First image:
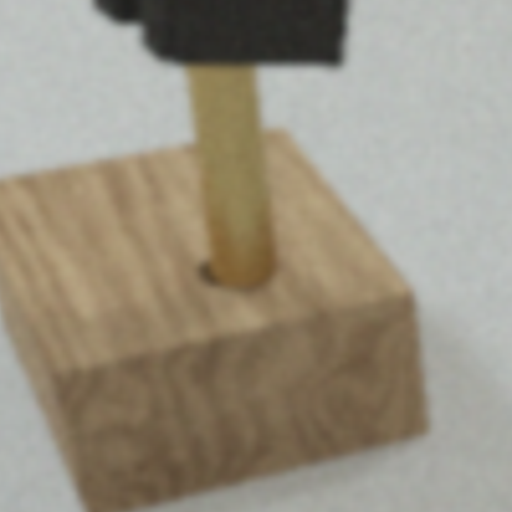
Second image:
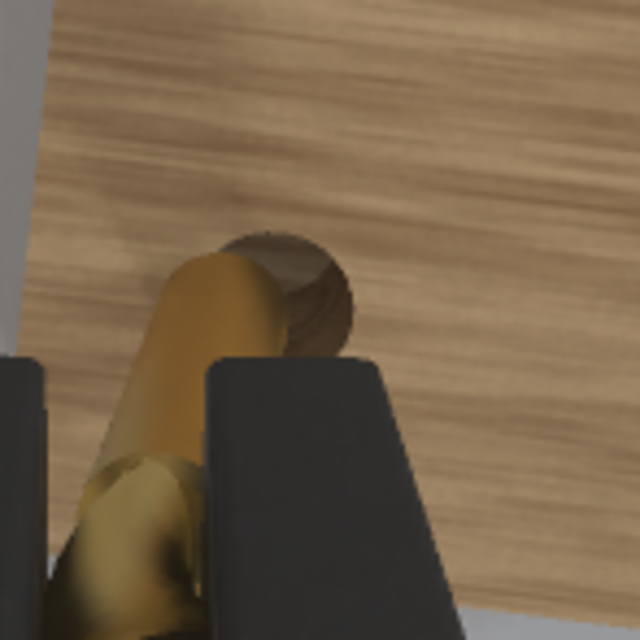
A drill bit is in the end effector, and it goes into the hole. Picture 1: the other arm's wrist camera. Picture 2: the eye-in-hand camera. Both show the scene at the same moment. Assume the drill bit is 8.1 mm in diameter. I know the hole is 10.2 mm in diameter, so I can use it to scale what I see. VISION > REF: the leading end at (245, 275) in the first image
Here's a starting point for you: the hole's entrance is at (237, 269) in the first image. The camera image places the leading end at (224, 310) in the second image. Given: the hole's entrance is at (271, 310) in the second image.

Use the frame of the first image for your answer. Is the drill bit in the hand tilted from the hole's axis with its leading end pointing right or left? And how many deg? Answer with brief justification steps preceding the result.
Leading end at (245, 275)
20 mm back along its center line: (228, 133)
If it were straight, that would be at (220, 127)
The difference has a component of 7.4 px right
At about 8.67 px/mm, that's 7.4 / 8.67 = 0.9 mm
Its tail end leans asin(0.9 / 20) = 3° that way, so its leading end points left
=> 3 deg left

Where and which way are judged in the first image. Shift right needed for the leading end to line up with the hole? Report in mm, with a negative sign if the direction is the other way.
-0.8

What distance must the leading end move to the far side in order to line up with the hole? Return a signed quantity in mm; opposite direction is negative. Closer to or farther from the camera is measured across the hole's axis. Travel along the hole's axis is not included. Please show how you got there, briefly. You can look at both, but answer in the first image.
The first image: leading end at (245, 275), hole at (237, 269)
The second image: leading end at (224, 310), hole at (271, 310)
Let g be the gap along the axis, d the offset away from the first image's camera, and s the offset to the right in the first image
s ≈ 0.8 mm
In the first image it looks -0.9 mm out along the axis: 0.89 g + 0.46 d = -0.9
In the second image it looks -2.9 mm across the axis (right is positive): 0.94 d - 0.35 s = -2.9
Solving: g = 0.4 mm, d = -2.8 mm
=> +2.8
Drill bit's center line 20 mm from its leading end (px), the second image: (184, 440)
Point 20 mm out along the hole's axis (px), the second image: (274, 436)
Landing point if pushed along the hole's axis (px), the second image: (224, 308)
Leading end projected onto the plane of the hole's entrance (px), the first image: (246, 278)

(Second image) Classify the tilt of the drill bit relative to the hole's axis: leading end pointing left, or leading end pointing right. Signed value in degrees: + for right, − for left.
+6

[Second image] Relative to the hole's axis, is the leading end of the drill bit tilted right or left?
Right
